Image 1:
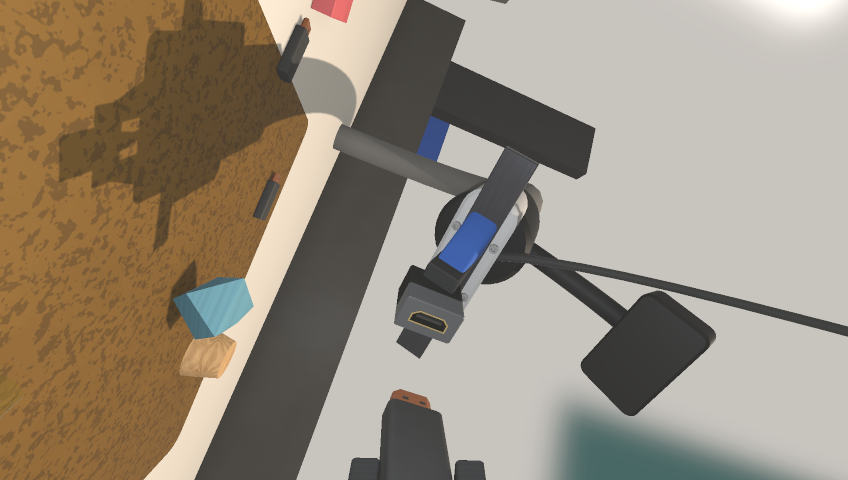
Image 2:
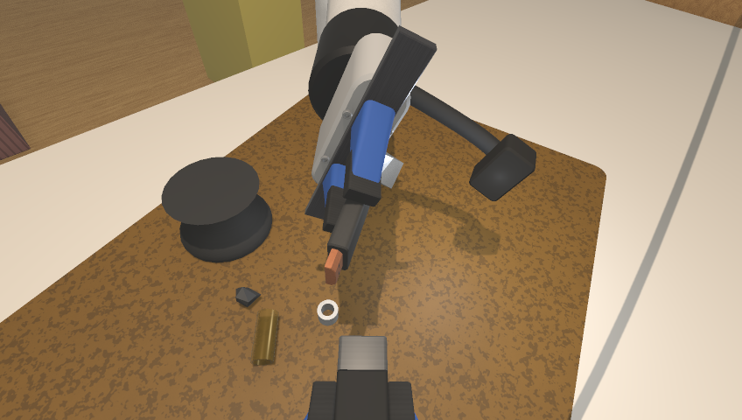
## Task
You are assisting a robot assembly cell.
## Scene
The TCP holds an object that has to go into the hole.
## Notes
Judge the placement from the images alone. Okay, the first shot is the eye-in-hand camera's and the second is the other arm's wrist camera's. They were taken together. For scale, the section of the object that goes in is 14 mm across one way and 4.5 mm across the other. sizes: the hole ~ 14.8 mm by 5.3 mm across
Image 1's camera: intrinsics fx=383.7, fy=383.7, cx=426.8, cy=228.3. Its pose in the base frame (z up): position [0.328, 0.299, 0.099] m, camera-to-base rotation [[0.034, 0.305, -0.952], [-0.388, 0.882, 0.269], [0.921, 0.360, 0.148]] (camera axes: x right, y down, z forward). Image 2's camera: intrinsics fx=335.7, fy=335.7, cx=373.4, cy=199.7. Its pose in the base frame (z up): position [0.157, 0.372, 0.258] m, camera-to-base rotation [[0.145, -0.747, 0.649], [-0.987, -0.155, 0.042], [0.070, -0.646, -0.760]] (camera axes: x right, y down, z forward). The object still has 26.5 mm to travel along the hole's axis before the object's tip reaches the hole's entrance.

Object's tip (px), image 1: x=411, y=398
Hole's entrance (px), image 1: x=429, y=321
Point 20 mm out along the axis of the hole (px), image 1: x=428, y=358
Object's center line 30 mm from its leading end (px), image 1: x=415, y=467
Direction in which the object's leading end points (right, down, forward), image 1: [-0.08, -0.21, 0.98]
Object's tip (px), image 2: x=330, y=277
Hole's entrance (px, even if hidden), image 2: x=362, y=347
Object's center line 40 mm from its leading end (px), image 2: x=358, y=203
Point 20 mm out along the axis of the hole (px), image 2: x=364, y=292
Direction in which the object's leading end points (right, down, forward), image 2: [-0.25, 0.73, -0.64]
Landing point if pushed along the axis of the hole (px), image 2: x=323, y=347
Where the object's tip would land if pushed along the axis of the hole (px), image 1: x=414, y=344
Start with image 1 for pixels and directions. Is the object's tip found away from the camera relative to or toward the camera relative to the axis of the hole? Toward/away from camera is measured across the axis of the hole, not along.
Away
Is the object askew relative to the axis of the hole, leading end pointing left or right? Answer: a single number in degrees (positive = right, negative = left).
-5
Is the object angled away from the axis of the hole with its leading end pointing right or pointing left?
Left
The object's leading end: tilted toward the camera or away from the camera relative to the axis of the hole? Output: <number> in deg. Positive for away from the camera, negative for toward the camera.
14
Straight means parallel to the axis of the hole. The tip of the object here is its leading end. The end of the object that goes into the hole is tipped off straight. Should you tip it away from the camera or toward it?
toward
